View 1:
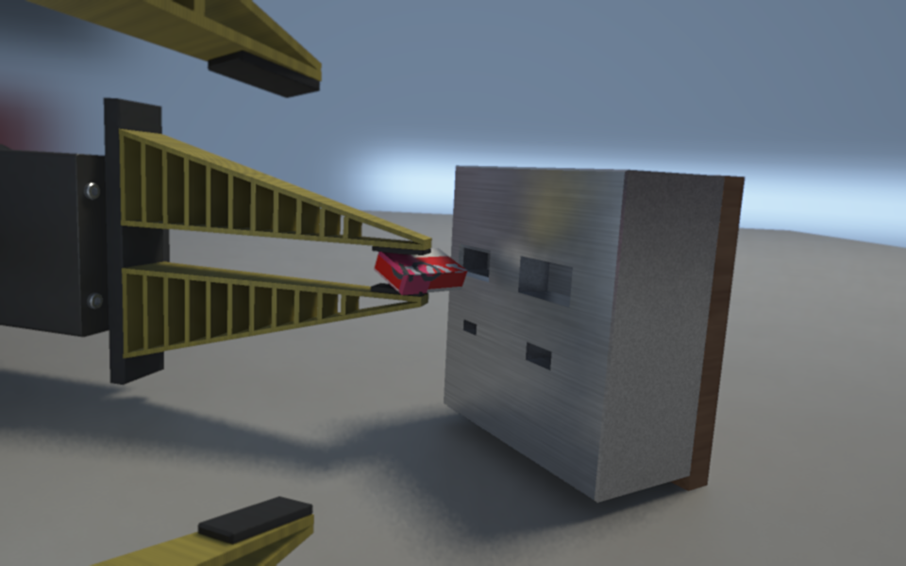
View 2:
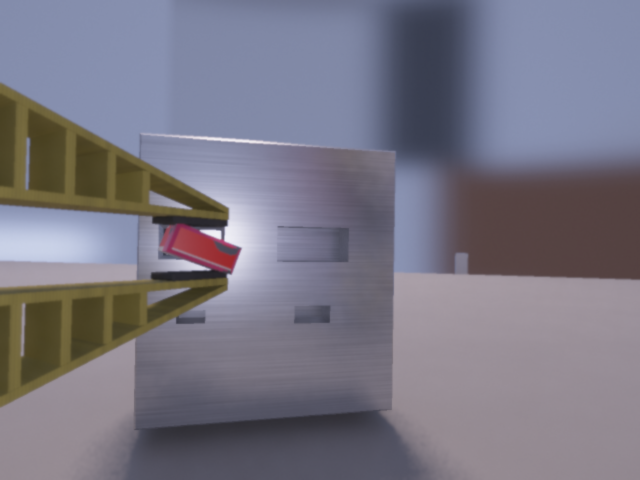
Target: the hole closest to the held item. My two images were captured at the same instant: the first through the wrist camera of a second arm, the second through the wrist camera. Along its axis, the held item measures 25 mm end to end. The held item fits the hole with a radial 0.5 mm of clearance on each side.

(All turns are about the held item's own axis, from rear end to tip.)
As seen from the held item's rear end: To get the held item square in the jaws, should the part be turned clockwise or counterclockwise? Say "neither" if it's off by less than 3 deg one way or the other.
Counterclockwise
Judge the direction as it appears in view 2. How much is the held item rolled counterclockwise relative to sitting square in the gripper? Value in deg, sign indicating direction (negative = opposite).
-20
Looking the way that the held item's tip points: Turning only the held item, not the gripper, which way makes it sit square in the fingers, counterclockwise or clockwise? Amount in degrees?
Counterclockwise, 20 deg
